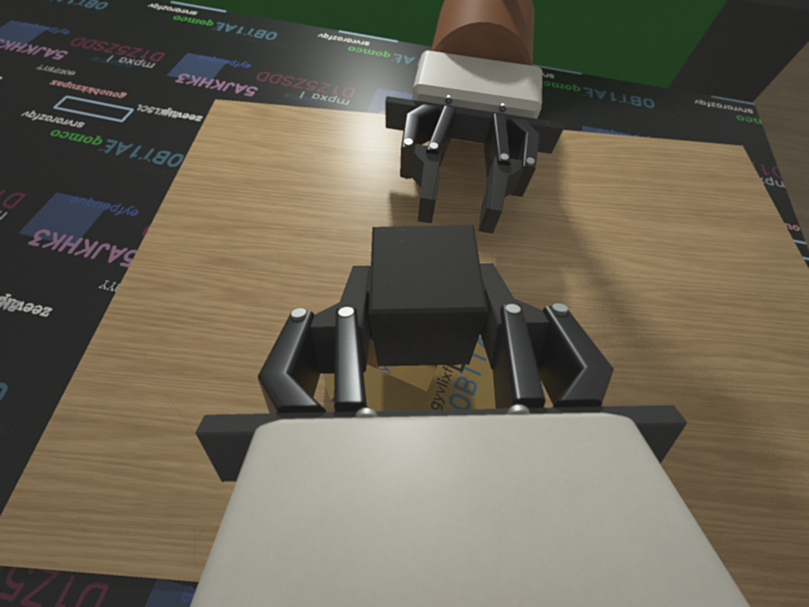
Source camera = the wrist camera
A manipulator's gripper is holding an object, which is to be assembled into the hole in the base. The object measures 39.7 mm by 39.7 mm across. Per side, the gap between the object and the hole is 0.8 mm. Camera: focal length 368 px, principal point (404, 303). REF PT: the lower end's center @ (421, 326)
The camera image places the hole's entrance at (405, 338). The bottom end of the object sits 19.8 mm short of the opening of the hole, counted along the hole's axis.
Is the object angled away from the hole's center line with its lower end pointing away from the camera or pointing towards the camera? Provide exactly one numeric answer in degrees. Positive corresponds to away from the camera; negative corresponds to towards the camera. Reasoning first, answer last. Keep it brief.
Lower end at (421, 326)
30 mm back along its center line: (423, 290)
If it were straight, that would be at (427, 295)
The difference has a component of 4.3 px away from the camera
At about 2.18 px/mm, that's 4.3 / 2.18 = 2.0 mm
Its top leans asin(2.0 / 30) = 4° that way, so its lower end points towards the camera
Answer: -4
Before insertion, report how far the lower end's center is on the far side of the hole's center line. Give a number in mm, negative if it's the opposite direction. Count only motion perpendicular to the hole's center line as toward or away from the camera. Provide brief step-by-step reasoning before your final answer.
Lower end at (421, 326), hole at (405, 338)
Gap along the axis ≈ 19.8 mm
Pushed straight in, it lands at (418, 342)
Its miss has a component of 2.3 px towards the camera
Scale that way ≈ 1.8 px/mm
Offset = 2.3 / 1.8 = 1.3 mm
Answer: -1.3
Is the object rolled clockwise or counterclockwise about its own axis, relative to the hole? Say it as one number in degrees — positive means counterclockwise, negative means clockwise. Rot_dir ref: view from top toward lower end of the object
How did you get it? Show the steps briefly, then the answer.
Across its lower end, its midline runs from (381, 327) to (461, 326)
Matched to the hole, that would run from (385, 313) to (459, 341)
So it's rolled about 25° counterclockwise
Answer: 25
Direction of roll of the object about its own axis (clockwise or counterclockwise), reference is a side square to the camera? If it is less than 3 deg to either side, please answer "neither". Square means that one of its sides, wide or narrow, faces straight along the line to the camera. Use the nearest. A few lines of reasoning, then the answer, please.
Across its lower end, its midline runs from (381, 327) to (461, 326)
Square to the camera, that would run from (381, 324) to (461, 329)
So it's rolled about 6° counterclockwise
Answer: Counterclockwise
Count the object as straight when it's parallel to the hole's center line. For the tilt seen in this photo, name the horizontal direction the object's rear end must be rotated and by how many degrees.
Right, 4°
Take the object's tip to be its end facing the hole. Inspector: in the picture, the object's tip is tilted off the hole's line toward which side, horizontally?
Right
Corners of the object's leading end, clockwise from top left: (381, 294), (457, 292), (465, 363), (380, 365)
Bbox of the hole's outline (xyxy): [350, 292, 456, 391]
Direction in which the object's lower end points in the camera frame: [0.01, 0.54, 0.84]
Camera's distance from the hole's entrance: 19.1 cm
